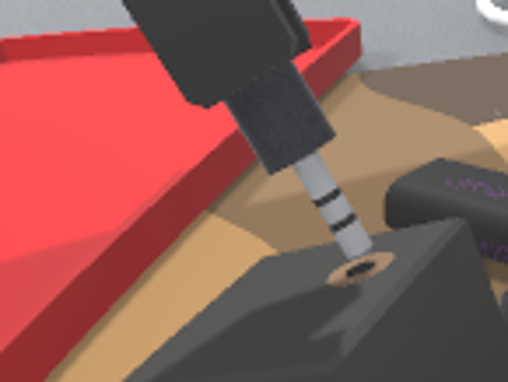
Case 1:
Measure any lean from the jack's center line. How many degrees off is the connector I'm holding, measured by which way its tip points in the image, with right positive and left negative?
8°
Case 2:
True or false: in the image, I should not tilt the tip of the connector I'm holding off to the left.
False
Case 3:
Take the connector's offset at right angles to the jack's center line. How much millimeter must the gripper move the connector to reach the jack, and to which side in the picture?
1 mm to the left
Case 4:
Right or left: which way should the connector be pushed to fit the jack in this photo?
It should be pushed to the left.
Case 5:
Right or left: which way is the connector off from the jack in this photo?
It's off to the right.
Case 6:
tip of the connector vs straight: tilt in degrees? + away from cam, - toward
-6°
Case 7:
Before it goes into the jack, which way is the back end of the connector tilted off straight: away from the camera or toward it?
The back end is tilted 6° away from the camera.
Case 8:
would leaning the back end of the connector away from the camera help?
no
